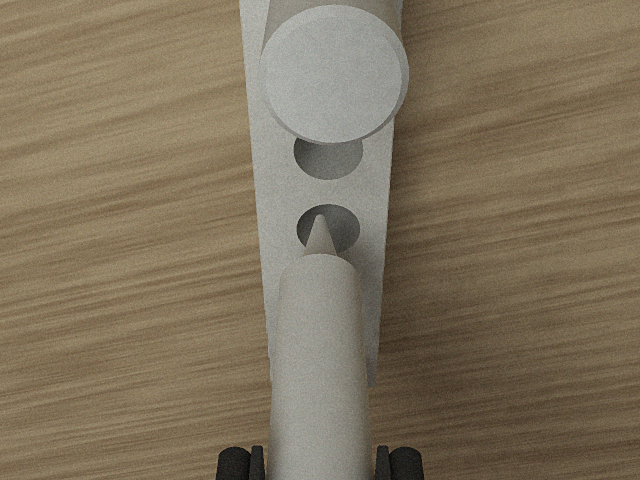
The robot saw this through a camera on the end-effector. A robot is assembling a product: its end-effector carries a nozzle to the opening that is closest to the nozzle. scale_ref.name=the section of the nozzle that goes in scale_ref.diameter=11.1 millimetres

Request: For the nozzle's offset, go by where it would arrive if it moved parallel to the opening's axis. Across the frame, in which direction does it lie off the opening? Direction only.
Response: left
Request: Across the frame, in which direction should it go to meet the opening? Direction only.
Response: right
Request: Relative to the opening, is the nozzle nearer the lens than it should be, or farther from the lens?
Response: Nearer
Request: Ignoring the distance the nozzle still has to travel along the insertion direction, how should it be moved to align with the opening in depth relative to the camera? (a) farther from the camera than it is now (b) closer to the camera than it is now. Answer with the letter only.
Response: a
